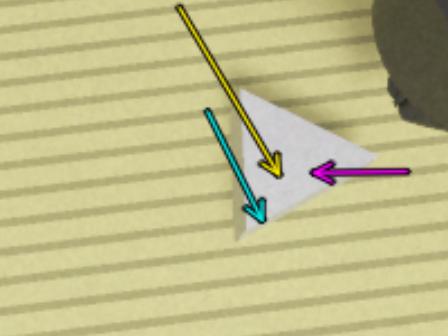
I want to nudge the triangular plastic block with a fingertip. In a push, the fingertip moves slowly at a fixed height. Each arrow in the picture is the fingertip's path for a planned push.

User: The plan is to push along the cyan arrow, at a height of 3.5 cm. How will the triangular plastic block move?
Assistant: It slides, and turns counterclockwise by about 20° (seen from above).
